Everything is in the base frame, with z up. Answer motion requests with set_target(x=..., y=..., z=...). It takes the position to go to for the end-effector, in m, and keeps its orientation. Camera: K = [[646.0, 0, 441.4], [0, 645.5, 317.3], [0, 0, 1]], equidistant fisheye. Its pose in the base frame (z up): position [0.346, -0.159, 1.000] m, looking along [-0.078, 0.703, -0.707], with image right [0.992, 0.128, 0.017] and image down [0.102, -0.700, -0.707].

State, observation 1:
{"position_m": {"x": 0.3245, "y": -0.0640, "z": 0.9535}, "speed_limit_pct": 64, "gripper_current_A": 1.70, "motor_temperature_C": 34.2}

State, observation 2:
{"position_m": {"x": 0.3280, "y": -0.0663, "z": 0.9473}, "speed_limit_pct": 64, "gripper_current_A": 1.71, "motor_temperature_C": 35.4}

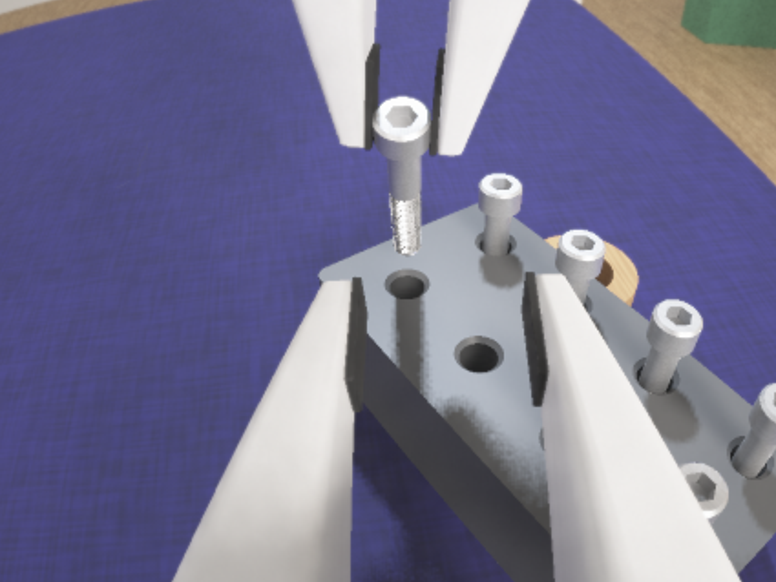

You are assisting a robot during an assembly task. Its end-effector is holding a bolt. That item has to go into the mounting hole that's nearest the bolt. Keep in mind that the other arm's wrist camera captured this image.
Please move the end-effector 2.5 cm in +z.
set_target(x=0.3280, y=-0.0663, z=0.9723)
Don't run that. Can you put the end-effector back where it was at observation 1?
set_target(x=0.3245, y=-0.0640, z=0.9535)
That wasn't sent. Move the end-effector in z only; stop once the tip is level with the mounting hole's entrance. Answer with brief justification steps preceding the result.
Now at {"x": 0.3280, "y": -0.0663, "z": 0.9473}
Move by {"x": 0.0000, "y": 0.0000, "z": -0.0070}
x: 0.3280 + 0.0000 = 0.3280
y: -0.0663 + 0.0000 = -0.0663
z: 0.9473 - 0.0070 = 0.9403
Answer: set_target(x=0.3280, y=-0.0663, z=0.9403)
